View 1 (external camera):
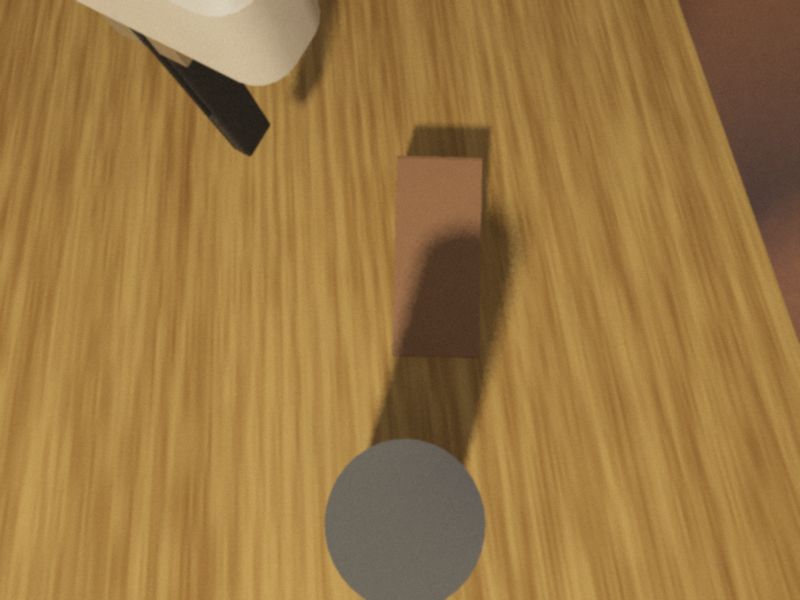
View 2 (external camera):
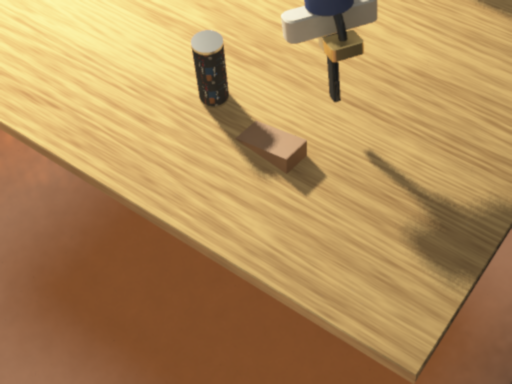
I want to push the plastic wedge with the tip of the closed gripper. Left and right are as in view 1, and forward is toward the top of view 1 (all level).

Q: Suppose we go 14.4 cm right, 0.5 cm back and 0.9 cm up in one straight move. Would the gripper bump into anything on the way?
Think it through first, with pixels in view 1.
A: Path of the gripper's tip: (252, 136) to (513, 137)
Height above the table: 6.5 cm to 7.4 cm
Nothing is in the way.
Answer: No
